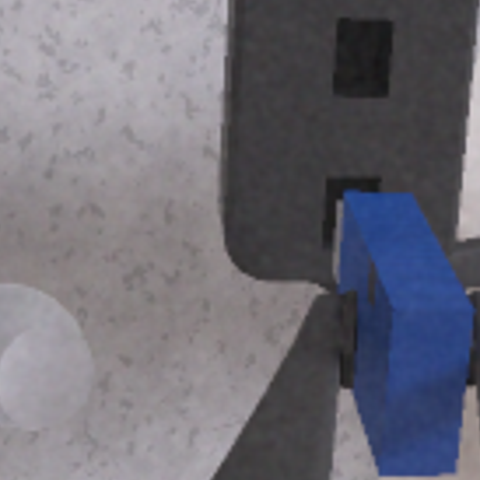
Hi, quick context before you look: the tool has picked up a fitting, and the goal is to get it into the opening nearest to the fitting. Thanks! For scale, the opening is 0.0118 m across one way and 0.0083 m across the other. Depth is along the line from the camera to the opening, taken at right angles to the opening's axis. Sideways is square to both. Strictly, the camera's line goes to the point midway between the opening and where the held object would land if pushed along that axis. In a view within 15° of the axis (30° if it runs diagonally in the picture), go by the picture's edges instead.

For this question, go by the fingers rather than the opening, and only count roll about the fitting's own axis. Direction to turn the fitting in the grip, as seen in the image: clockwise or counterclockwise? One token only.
counterclockwise
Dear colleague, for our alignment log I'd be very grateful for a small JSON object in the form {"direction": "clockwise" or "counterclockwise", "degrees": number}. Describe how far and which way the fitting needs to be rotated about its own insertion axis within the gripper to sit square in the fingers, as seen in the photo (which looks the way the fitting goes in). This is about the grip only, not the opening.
{"direction": "counterclockwise", "degrees": 5}
